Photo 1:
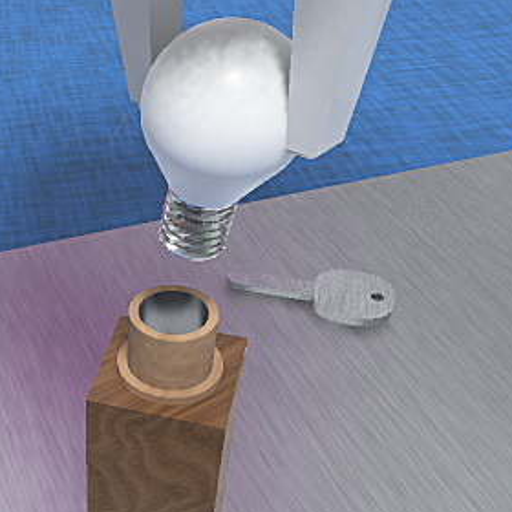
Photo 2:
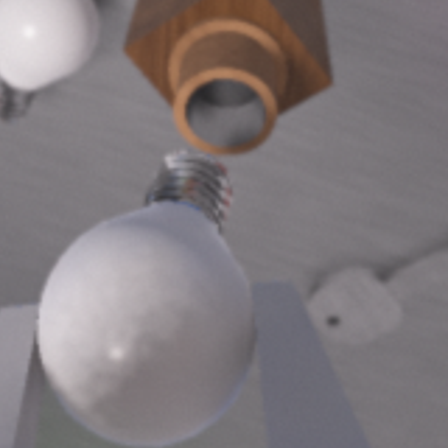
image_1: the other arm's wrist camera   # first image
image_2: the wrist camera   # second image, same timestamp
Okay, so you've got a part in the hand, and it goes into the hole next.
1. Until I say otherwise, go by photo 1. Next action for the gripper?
Tilt the part's rear end 7° left and 5° to the far side, pivoting on its leading end. Shift the part 2.1 mm left and 3.1 mm to the far side. Then push it straight in.
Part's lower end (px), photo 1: [191, 239]
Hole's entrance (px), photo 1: [173, 312]
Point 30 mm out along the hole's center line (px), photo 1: [183, 178]
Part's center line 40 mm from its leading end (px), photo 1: [245, 30]
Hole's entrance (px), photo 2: [225, 113]
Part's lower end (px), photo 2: [195, 181]
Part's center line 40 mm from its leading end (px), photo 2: [117, 415]
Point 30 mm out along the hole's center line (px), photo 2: [217, 235]
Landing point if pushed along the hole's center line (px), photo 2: [202, 108]
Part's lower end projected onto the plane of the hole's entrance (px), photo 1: [183, 323]
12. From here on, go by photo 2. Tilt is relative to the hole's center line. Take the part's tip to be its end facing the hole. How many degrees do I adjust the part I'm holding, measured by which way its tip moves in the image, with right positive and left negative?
-8°
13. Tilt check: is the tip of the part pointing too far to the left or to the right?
right
